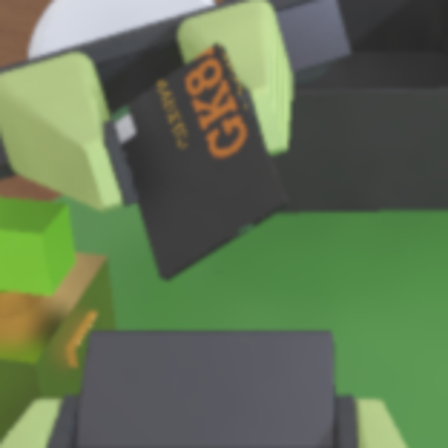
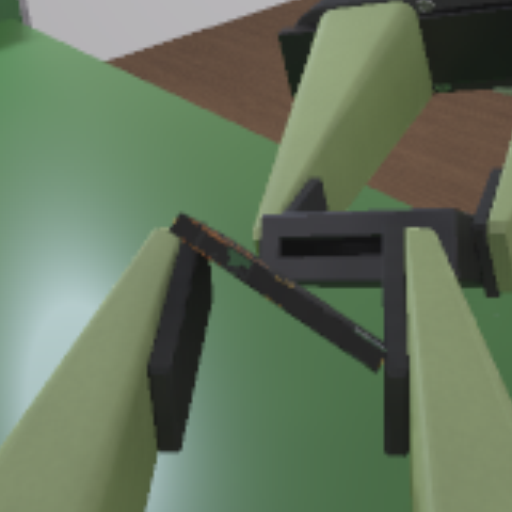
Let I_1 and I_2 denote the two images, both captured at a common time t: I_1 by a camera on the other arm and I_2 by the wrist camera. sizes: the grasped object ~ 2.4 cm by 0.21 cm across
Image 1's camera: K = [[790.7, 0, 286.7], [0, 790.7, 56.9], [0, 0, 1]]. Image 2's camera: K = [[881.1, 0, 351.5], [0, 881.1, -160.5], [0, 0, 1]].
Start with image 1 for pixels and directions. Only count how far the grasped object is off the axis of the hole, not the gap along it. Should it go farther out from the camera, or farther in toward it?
Farther in toward the camera, 6.8 mm.
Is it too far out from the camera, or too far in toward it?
Too far out from the camera, 6.8 mm.
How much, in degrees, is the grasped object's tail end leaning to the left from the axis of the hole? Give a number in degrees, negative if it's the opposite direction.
21
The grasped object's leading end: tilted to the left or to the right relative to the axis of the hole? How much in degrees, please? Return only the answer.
21° right
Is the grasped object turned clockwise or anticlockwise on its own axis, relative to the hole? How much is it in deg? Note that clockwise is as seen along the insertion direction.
30° clockwise
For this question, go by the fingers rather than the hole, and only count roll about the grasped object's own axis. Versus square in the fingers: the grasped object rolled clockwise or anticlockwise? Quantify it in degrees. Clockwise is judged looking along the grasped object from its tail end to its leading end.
30° clockwise
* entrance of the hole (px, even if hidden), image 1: [213, 340]
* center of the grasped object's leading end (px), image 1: [224, 243]
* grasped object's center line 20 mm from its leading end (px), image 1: [186, 136]
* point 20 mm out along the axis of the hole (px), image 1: [221, 202]
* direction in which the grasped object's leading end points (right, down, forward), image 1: [0.36, 0.76, -0.54]
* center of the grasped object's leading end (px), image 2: [301, 296]
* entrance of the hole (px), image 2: [353, 246]
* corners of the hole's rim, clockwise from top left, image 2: [279, 239], [431, 235], [432, 253], [279, 256]
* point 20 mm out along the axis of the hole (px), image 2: [292, 236]
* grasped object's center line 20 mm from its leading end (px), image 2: [286, 292]
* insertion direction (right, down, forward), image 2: [0.39, 0.44, 0.81]
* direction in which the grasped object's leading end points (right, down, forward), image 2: [0.03, 0.48, 0.88]
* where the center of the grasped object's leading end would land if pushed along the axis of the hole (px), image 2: [351, 298]
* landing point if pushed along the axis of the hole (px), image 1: [219, 354]
